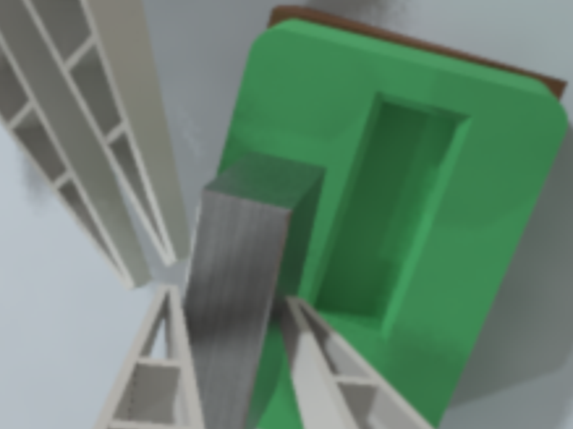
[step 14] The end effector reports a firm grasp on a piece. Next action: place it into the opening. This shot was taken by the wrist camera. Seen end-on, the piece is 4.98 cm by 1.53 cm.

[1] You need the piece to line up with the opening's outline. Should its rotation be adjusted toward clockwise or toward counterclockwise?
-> It should be adjusted toward clockwise.
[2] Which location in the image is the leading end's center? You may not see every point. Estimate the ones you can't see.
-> [264, 273]
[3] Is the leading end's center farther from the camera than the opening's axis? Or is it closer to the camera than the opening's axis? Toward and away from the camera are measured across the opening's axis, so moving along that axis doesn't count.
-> farther
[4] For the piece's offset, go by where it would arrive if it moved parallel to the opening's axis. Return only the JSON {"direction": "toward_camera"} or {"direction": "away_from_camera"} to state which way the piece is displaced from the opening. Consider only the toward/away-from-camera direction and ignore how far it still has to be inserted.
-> {"direction": "away_from_camera"}
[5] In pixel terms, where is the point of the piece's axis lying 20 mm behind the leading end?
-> [240, 306]
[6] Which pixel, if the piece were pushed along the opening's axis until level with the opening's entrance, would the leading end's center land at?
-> [279, 243]
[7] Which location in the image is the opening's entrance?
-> [381, 223]
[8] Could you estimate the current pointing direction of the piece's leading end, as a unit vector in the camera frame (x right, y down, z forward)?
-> [0.39, -0.31, 0.87]
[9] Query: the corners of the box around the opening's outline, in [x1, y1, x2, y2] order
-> [311, 102, 460, 334]
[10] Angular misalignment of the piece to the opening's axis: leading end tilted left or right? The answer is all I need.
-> right
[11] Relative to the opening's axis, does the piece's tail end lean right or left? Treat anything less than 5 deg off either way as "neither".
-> neither
